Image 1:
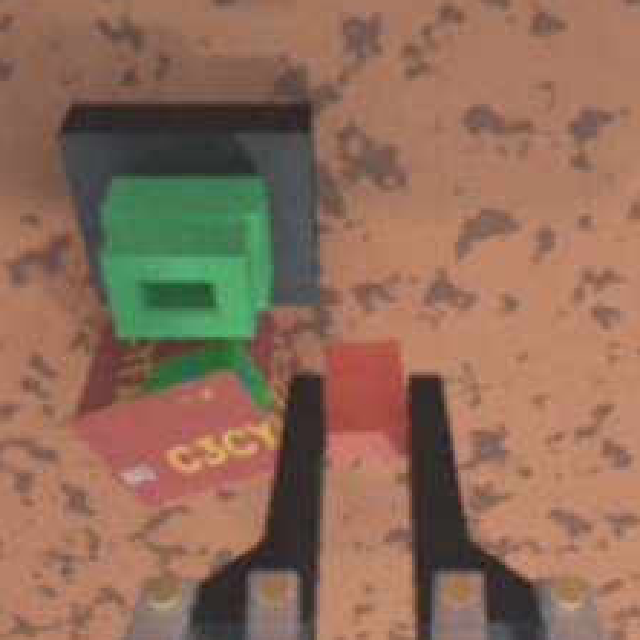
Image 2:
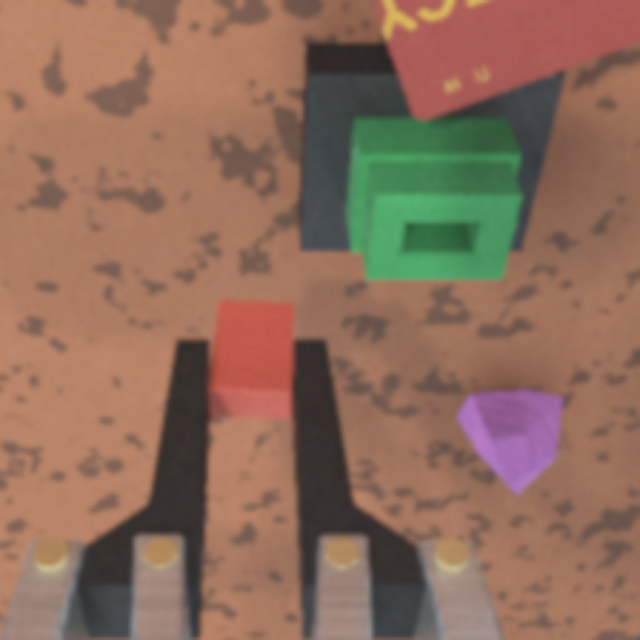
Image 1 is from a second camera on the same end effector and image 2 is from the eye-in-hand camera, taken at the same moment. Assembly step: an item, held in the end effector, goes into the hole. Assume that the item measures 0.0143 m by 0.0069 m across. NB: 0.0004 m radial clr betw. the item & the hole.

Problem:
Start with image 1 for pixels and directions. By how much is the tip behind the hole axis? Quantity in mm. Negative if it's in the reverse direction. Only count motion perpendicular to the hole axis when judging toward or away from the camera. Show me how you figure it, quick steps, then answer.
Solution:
Image 1: tip at (361, 354), hole at (178, 299)
Image 2: tip at (256, 314), hole at (441, 240)
Let g be the gap along the axis, d the offset away from image 1's camera, and s the offset to the right in image 1
s ≈ 37.5 mm
In image 1 it looks 2.0 mm out along the axis: 0.64 g + 0.76 d - 0.11 s = 2.0
In image 2 it looks 4.7 mm out along the axis: 0.62 g - 0.69 d - 0.38 s = 4.7
Solving: g = 20.4 mm, d = -9.1 mm
Answer: -9.1

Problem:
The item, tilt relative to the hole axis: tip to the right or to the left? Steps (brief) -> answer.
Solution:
Tip at (361, 354)
20 mm back along its center line: (366, 430)
If it were straight, that would be at (360, 430)
The difference has a component of 5.9 px to the right
At about 5.64 px/mm, that's 5.9 / 5.64 = 1.0 mm
Its back end leans asin(1.0 / 20) = 3° that way, so its tip points to the left
Answer: Left

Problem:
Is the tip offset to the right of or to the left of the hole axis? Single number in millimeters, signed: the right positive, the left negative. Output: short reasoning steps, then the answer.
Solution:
Tip at (361, 354), hole at (178, 299)
Gap along the axis ≈ 20.4 mm
Pushed straight in, it lands at (361, 289)
Its miss has a component of 180.3 px to the right
Scale that way ≈ 4.81 px/mm
Offset = 180.3 / 4.81 = 37.5 mm
Answer: 37.5
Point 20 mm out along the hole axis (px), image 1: (162, 362)
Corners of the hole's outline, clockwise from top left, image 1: (139, 284), (212, 284), (216, 313), (145, 313)
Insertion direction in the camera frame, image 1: [0.00, -0.67, 0.74]
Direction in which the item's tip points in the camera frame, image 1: [-0.05, -0.67, 0.74]
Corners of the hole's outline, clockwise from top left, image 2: (407, 225), (481, 225), (475, 255), (402, 255)
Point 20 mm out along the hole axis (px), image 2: (457, 303)
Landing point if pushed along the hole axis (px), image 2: (256, 250)

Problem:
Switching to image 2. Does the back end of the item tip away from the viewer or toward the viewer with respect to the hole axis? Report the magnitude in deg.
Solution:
1° toward
